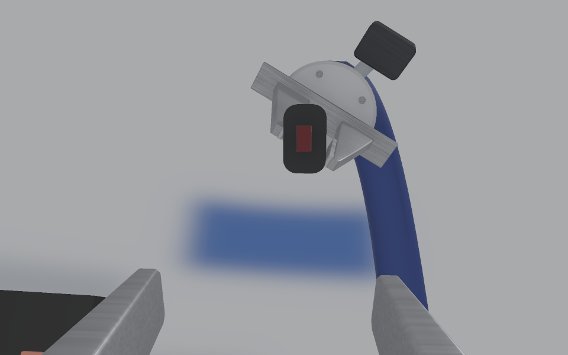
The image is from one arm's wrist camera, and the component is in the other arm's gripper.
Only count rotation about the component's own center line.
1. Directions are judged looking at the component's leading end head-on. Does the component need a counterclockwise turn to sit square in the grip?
No
